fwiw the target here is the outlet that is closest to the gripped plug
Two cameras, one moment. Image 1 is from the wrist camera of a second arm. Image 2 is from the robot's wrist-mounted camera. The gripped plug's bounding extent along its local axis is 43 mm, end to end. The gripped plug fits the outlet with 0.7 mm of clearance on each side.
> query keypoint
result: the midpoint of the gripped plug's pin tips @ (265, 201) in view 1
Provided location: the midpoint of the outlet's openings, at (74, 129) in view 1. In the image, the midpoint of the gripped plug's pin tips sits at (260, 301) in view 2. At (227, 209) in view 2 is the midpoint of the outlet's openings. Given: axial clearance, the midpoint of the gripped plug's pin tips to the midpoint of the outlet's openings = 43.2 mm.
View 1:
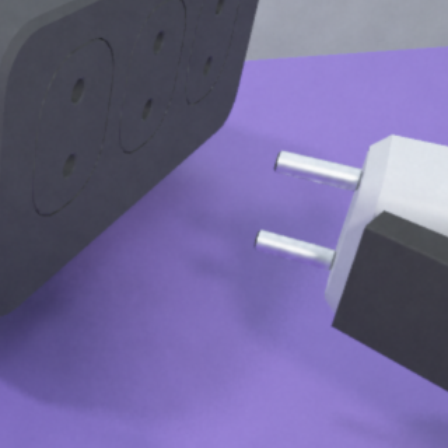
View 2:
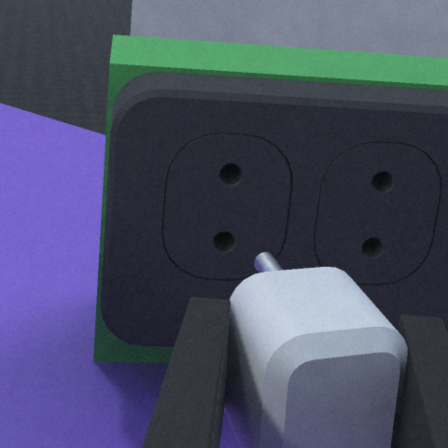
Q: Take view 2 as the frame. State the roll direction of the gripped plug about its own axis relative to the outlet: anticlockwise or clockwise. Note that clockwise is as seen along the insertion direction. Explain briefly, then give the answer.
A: Across its tip, its midline runs from (251, 302) to (269, 300)
Matched to the outlet, that would run from (251, 301) to (269, 300)
So it's rolled about 2° anticlockwise
=> anticlockwise

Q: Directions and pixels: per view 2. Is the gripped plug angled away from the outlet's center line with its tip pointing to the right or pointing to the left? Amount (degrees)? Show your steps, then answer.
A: Tip at (260, 301)
30 mm back along its center line: (311, 383)
If it were straight, that would be at (285, 385)
The difference has a component of 25.9 px to the right
At about 5.6 px/mm, that's 25.9 / 5.6 = 4.6 mm
Its tail end leans asin(4.6 / 30) = 9° that way, so its tip points to the left
=> 9° left

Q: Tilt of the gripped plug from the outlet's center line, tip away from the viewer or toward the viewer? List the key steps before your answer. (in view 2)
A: Tip at (260, 301)
30 mm back along its center line: (311, 383)
If it were straight, that would be at (285, 385)
The difference has a component of 7.3 px away from the viewer
At about 4.78 px/mm, that's 7.3 / 4.78 = 1.5 mm
Its tail end leans asin(1.5 / 30) = 3° that way, so its tip points toward the viewer
=> toward

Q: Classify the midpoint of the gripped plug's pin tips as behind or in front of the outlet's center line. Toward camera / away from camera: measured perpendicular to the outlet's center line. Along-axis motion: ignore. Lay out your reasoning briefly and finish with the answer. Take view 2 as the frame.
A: View 2: tip at (260, 301), outlet at (227, 209)
View 1: tip at (265, 201), outlet at (74, 129)
Let g be the gap along the axis, d the offset away from view 2's camera, and s the offset to the right in view 2
s ≈ 1.5 mm
In view 2 it looks 20.7 mm out along the axis: 0.4 g + 0.91 d - 0.01 s = 20.7
In view 1 it looks 40.8 mm out along the axis: 0.91 g + 0.31 d + 0.27 s = 40.8
Solving: g = 43.1 mm, d = 3.8 mm
=> behind

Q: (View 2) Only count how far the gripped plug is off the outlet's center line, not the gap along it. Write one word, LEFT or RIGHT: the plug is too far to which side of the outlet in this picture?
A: RIGHT

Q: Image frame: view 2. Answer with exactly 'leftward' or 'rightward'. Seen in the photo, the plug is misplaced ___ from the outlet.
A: rightward
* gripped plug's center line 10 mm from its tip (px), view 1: (318, 215)
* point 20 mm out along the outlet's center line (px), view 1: (155, 157)
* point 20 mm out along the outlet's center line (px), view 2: (236, 241)
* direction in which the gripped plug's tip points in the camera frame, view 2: [-0.27, -0.28, 0.92]
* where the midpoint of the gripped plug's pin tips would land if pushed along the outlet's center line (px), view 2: (236, 219)
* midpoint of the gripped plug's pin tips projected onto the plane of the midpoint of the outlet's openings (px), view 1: (78, 136)
